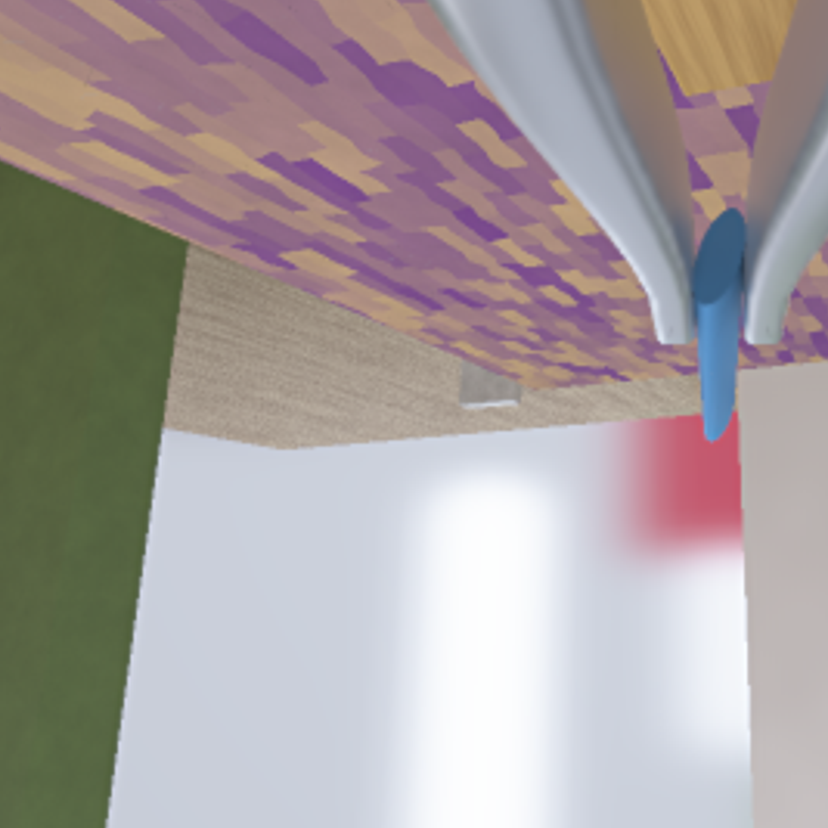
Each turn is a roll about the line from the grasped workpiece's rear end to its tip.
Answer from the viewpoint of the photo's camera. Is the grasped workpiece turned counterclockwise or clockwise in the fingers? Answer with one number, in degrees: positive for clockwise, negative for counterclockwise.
17
